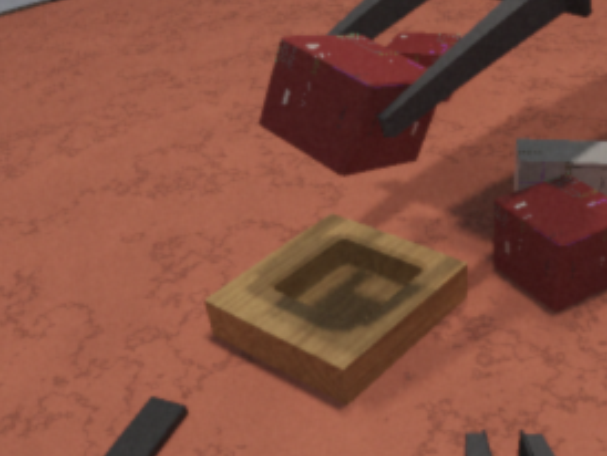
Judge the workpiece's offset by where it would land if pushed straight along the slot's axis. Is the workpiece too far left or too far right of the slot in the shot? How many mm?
Right, 1.8 mm
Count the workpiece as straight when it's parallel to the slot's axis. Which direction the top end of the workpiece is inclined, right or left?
It is inclined to the right.
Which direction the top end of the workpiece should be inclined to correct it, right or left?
It should be inclined to the left.
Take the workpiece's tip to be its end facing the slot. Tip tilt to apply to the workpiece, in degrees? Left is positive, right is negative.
-21°
